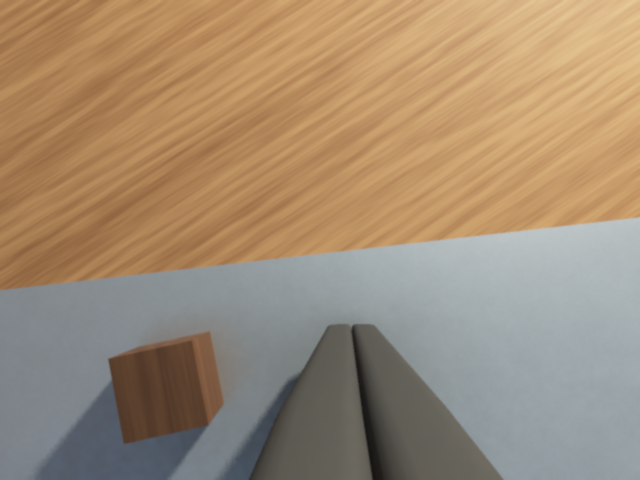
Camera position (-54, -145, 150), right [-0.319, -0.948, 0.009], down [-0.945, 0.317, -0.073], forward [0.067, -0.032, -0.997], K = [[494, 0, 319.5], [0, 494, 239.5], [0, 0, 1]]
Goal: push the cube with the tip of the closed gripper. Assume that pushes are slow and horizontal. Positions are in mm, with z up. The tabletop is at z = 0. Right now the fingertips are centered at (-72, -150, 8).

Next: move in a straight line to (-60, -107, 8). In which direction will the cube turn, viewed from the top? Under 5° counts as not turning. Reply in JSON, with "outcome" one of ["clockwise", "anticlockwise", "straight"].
{"outcome": "anticlockwise"}
